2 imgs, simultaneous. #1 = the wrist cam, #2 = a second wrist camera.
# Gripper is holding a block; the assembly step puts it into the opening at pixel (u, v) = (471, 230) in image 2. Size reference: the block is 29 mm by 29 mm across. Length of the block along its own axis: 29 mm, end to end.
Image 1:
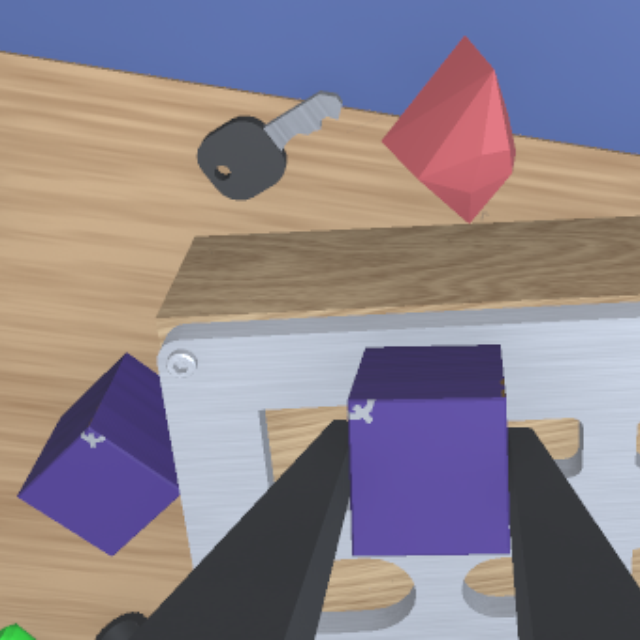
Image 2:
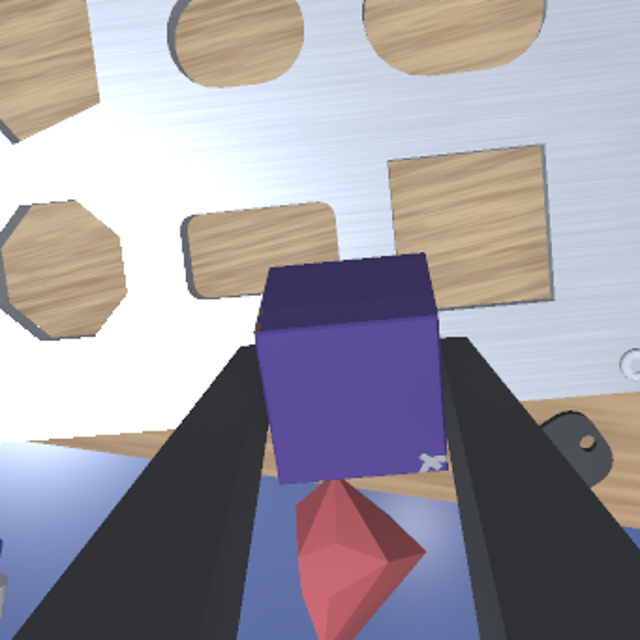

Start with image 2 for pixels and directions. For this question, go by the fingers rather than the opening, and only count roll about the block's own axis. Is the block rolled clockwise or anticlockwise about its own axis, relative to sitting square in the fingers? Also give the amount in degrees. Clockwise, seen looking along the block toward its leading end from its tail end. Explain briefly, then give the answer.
Across its leading end, its midline runs from x=282, y=336 to x=427, y=322
Square in the fingers, that would run from x=282, y=332 to x=427, y=326
So it's rolled about 3° anticlockwise
Answer: Anticlockwise, 3°

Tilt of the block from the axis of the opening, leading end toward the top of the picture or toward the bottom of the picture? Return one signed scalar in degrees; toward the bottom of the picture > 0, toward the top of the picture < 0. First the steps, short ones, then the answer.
Leading end at x=354, y=329
20 mm back along its center line: x=355, y=378
If it were straight, that would be at x=346, y=345
The difference has a component of 34.5 px toward the bottom of the picture
At about 5.77 px/mm, that's 34.5 / 5.77 = 6.0 mm
Its tail end leans asin(6.0 / 20) = 17° that way, so its leading end points toward the top of the picture
Answer: -17

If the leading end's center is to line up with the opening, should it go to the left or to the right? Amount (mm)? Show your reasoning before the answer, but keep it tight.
Leading end at x=354, y=329, opening at x=471, y=230
Gap along the axis ≈ 5.1 mm
Pushed straight in, it lands at x=356, y=326
Its miss has a component of 113.7 px to the left
Scale that way ≈ 5.11 px/mm
Offset = 113.7 / 5.11 = 22.3 mm
Answer: Right, 22.3 mm

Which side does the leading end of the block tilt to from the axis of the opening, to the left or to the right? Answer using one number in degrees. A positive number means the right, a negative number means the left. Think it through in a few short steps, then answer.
Leading end at x=354, y=329
20 mm back along its center line: x=355, y=378
If it were straight, that would be at x=346, y=345
The difference has a component of 8.4 px to the right
At about 5.82 px/mm, that's 8.4 / 5.82 = 1.4 mm
Its tail end leans asin(1.4 / 20) = 4° that way, so its leading end points to the left
Answer: -4

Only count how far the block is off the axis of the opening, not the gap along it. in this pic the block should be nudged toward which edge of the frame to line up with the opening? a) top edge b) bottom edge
a
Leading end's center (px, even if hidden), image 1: x=434, y=411
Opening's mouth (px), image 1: x=331, y=460
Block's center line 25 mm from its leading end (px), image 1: x=429, y=467
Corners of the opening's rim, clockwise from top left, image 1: x=258, y=410, x=394, y=403, x=401, y=508, x=272, y=515
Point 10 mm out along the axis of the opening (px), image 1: x=327, y=495
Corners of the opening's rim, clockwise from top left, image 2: x=387, y=160, x=544, y=143, x=555, y=301, x=401, y=314
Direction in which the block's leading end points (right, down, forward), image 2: [0.00, -0.44, 0.90]
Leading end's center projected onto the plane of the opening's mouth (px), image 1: x=434, y=395

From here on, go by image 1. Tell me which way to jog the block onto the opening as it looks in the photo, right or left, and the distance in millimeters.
Left, 22.1 millimeters

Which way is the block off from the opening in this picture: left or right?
right
